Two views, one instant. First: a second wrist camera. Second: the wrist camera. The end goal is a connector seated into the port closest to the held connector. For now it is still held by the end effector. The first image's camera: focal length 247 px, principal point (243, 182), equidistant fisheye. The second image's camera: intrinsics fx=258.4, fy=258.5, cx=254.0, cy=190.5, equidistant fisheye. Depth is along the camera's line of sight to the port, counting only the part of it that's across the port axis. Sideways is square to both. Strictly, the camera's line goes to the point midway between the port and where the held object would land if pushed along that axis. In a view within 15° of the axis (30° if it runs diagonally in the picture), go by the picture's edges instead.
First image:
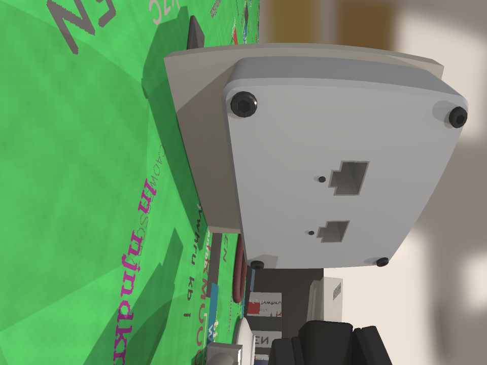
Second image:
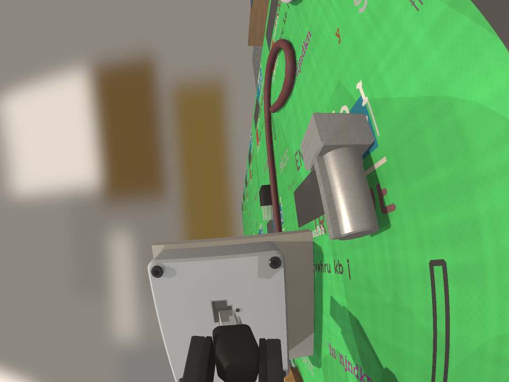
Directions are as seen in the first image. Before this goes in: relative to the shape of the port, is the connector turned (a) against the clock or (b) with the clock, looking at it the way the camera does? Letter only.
b
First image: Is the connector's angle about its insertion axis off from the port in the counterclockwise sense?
No.
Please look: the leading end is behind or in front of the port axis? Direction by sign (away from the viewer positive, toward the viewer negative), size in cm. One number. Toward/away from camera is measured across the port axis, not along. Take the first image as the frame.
0.36
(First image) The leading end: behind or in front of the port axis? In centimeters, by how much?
Behind, 0.36 cm
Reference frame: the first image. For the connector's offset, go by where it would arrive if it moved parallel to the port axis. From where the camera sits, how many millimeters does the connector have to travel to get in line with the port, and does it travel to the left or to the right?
4.8 mm, to the right
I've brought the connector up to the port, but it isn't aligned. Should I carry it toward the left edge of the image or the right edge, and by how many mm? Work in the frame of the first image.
The right edge, 4.8 mm
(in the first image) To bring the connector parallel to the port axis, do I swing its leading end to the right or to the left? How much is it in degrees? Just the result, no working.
Left, 7 degrees
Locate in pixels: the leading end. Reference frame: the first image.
(327, 284)
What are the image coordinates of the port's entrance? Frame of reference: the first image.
(334, 232)
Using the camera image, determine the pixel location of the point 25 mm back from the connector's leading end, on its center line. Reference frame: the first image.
(321, 358)
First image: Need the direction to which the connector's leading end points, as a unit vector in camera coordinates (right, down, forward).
[0.21, -0.67, 0.71]
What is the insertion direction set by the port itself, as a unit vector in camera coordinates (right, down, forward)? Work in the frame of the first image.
[0.09, -0.68, 0.73]
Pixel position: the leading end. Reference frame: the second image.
(226, 321)
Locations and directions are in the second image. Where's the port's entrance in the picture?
(220, 311)
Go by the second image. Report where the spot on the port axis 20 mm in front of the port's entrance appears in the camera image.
(219, 332)
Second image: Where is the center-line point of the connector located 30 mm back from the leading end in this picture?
(238, 364)
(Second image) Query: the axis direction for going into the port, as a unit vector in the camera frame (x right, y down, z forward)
[-0.10, -0.04, 0.99]
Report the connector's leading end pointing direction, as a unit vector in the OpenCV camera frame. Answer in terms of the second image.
[-0.23, -0.03, 0.97]
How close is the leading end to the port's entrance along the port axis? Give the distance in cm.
1.83 cm
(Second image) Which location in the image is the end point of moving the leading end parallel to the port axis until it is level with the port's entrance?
(226, 302)
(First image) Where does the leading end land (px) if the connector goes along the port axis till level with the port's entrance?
(322, 239)
